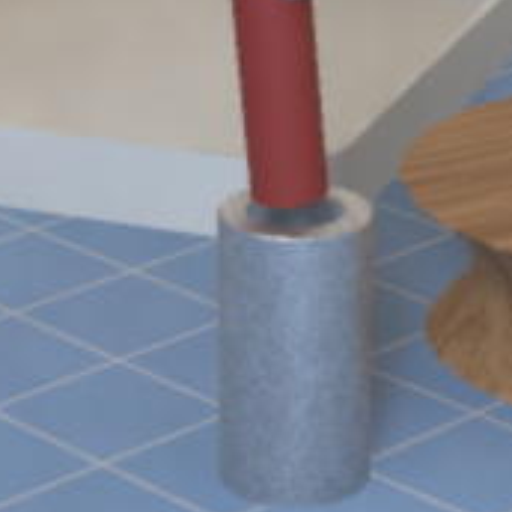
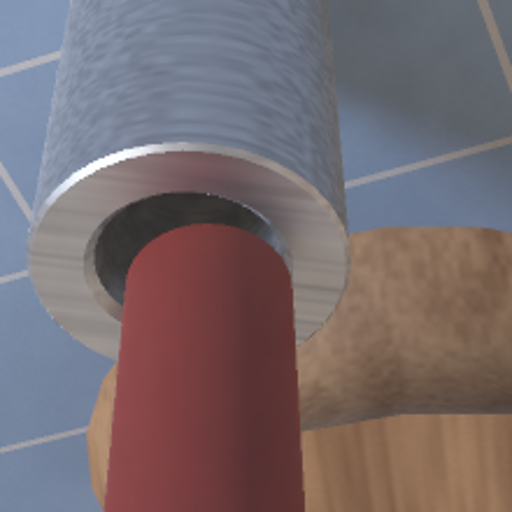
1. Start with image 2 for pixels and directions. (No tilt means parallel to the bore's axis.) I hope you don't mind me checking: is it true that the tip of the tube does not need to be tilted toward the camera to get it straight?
No
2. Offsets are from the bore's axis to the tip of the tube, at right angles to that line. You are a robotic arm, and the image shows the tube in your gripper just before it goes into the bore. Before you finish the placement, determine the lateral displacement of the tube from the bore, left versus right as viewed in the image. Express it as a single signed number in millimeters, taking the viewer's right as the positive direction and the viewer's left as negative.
+2 mm
